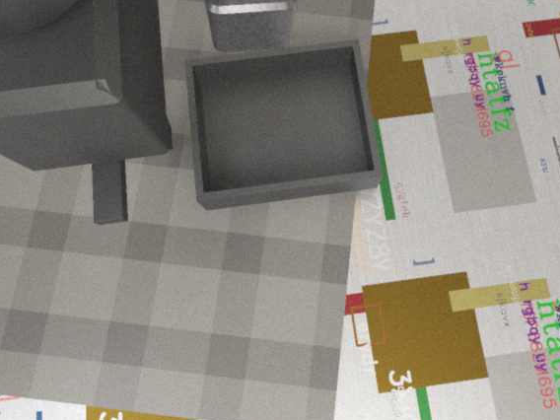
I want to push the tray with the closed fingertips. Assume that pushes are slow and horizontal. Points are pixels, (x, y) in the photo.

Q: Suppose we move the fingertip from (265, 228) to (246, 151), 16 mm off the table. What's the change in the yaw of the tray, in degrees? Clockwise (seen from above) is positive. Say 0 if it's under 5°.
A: 19
